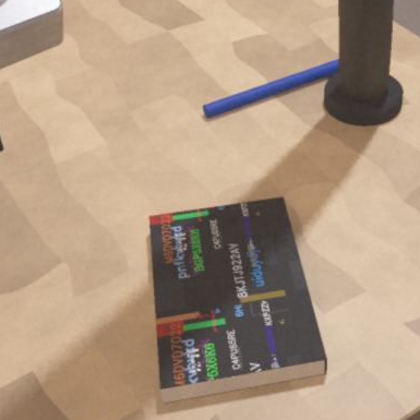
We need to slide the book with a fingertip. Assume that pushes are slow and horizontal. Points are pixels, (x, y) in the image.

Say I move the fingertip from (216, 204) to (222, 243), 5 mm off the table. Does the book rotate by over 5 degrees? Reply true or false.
false
